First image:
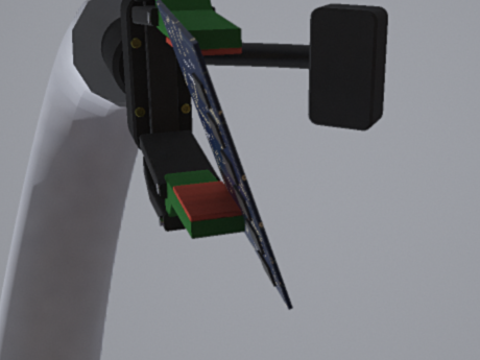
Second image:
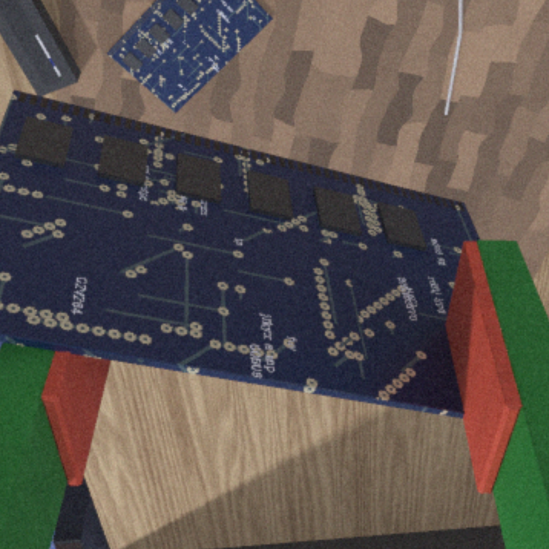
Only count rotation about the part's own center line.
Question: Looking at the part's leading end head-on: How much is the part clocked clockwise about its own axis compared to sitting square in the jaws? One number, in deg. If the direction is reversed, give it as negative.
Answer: -19
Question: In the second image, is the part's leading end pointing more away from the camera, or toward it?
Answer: away
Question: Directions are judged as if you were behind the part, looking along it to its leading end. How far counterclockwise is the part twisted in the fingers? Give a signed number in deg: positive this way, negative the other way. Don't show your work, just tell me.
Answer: -19
